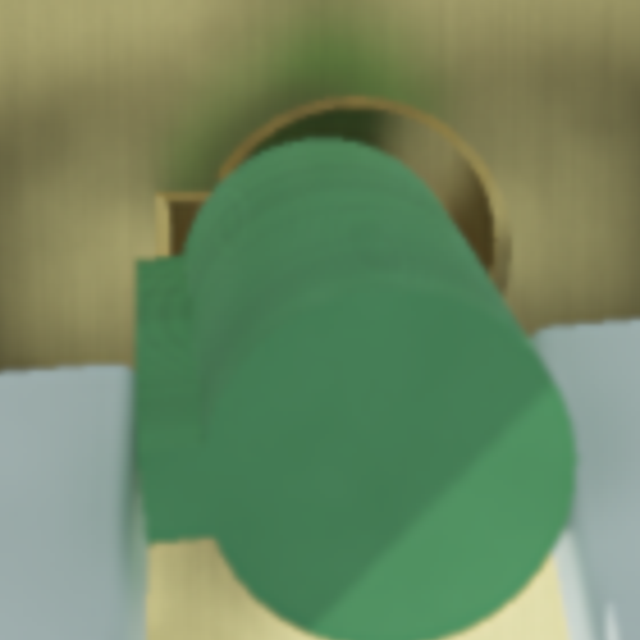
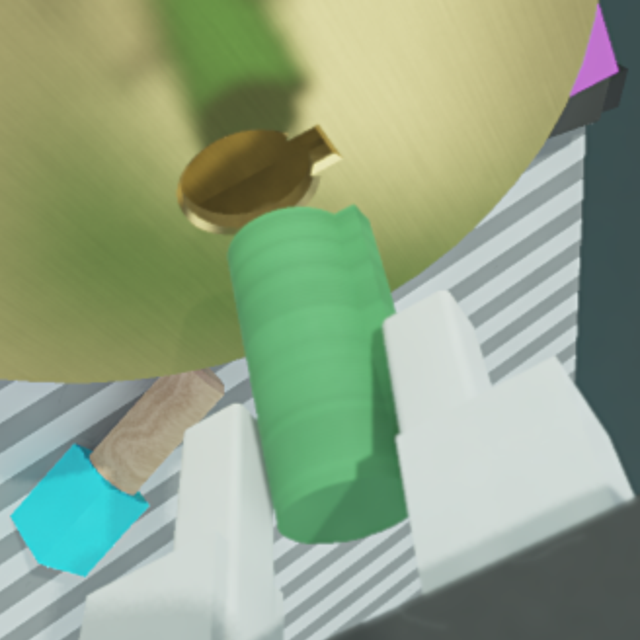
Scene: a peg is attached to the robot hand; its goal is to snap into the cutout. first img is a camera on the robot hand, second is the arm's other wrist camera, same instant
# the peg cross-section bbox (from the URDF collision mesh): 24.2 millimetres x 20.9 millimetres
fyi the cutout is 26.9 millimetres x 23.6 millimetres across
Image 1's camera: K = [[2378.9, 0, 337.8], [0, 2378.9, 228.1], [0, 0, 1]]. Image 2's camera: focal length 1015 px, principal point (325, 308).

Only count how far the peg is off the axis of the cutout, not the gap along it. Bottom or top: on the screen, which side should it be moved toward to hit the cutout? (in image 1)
bottom
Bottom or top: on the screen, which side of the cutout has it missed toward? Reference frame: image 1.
top
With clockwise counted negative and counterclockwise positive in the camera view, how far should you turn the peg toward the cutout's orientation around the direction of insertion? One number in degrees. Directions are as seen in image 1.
-4°
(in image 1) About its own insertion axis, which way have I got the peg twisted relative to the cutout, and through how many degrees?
Counterclockwise, through 4 degrees.
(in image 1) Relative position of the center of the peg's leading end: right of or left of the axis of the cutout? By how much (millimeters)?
left, 3.0 mm
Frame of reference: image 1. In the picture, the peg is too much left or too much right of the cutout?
Too much left
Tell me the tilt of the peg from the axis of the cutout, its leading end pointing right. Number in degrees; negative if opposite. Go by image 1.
-4
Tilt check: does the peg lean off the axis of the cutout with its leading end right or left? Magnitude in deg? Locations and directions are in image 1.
left, 4°
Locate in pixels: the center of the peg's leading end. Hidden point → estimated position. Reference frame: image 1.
(321, 276)
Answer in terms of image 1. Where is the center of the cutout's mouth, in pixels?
(354, 252)
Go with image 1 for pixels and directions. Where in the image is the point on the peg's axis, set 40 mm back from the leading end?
(376, 433)
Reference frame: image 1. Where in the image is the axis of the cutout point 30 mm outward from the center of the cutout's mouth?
(368, 346)
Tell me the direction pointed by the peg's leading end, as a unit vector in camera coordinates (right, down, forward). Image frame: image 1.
[-0.09, -0.21, 0.97]
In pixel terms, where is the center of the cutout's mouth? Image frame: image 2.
(250, 185)
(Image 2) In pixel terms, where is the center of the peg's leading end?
(289, 249)
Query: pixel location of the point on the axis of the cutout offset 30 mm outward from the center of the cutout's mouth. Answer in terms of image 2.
(290, 320)
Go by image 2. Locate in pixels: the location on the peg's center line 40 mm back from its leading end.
(339, 463)
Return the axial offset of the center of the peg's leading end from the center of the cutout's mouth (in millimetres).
15.7 mm
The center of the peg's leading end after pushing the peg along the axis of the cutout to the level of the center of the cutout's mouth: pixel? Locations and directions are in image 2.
(269, 182)
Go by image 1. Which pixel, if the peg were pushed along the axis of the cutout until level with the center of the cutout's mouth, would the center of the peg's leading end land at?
(318, 232)
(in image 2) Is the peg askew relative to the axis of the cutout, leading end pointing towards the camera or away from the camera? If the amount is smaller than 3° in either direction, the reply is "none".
none
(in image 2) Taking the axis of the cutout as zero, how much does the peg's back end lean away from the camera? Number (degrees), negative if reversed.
1
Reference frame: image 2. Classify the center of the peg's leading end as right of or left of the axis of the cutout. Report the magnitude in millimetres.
right, 3.3 mm
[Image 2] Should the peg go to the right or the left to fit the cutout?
It should go to the left.
